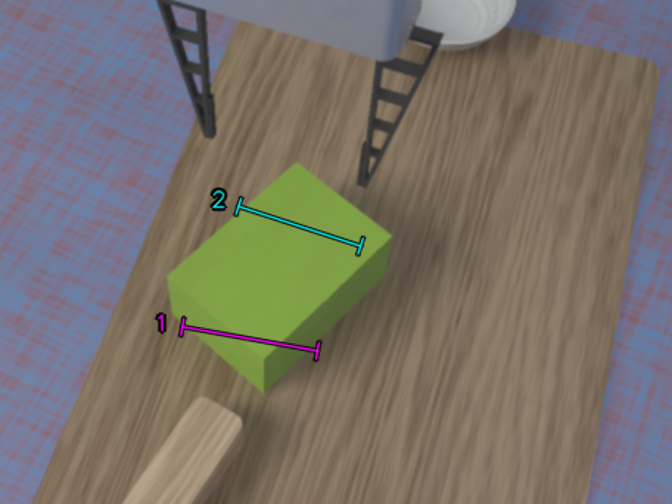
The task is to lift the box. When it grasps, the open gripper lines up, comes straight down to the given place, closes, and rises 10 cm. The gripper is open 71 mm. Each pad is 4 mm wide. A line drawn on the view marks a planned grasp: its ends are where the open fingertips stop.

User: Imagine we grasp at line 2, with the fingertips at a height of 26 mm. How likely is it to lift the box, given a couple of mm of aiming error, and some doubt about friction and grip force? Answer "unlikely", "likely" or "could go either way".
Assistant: unlikely
